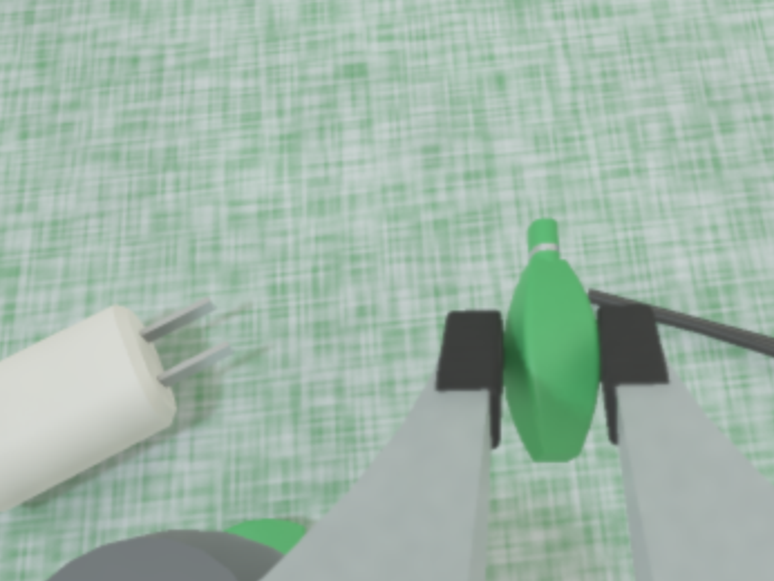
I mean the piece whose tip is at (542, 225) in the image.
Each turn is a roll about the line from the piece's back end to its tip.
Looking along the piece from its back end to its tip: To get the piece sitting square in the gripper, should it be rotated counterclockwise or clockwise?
counterclockwise
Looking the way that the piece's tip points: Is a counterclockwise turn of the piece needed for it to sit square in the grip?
yes
